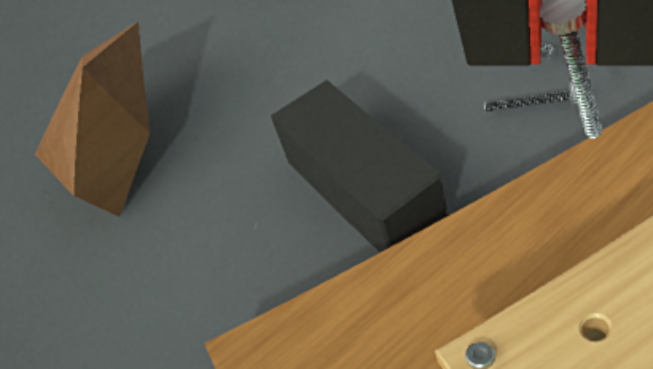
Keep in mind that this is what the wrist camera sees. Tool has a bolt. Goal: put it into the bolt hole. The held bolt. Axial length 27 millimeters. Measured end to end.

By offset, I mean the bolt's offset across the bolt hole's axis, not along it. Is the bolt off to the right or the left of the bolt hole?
It's off to the left.
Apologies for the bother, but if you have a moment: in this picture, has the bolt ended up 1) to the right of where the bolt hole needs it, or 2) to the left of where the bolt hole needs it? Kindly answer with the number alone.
2
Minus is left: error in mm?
-1.8 mm
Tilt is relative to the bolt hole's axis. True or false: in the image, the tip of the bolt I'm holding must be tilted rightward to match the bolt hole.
False
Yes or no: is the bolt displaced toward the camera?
No
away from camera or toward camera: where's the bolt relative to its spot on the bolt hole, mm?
away from camera, 27.3 mm
